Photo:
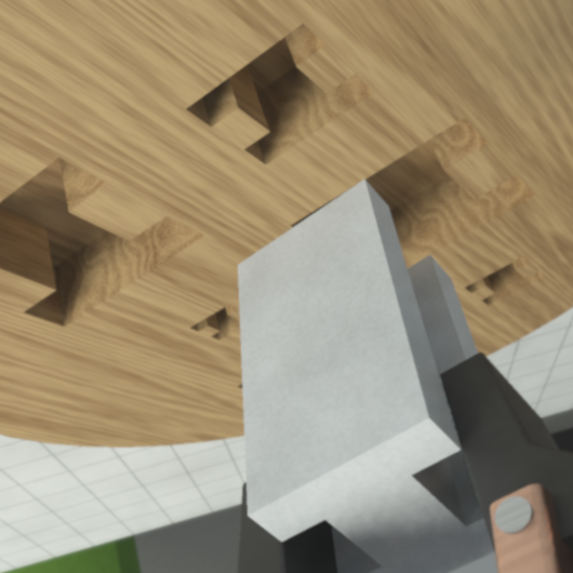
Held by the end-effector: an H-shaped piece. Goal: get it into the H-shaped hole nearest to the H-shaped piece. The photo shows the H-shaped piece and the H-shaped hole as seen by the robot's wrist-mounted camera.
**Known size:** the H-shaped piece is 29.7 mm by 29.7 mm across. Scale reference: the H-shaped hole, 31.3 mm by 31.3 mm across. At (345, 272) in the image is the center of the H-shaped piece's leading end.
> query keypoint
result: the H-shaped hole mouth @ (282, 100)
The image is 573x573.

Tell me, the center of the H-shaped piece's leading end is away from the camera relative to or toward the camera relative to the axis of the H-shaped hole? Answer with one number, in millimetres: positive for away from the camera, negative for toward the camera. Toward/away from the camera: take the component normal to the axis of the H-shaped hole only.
0
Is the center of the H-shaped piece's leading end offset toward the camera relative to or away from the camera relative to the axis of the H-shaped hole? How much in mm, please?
0 mm
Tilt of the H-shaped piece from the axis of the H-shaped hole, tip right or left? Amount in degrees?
right, 5°
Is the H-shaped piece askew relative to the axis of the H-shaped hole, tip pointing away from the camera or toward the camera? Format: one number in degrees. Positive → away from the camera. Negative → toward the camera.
+25
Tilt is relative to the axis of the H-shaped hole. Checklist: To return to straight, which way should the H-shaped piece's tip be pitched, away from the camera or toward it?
The tip should be pitched 25° toward the camera.
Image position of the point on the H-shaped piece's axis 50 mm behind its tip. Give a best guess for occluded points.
(385, 471)
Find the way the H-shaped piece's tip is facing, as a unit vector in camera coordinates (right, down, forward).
[-0.01, -0.59, 0.81]
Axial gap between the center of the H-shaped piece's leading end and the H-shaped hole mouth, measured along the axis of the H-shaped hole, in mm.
46 mm
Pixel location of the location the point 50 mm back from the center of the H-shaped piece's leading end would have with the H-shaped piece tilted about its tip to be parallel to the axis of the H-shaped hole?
(437, 522)
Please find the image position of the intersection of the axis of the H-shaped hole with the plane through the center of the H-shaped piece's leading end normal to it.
(346, 272)
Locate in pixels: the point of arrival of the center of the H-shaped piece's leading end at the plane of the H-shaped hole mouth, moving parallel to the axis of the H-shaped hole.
(281, 99)
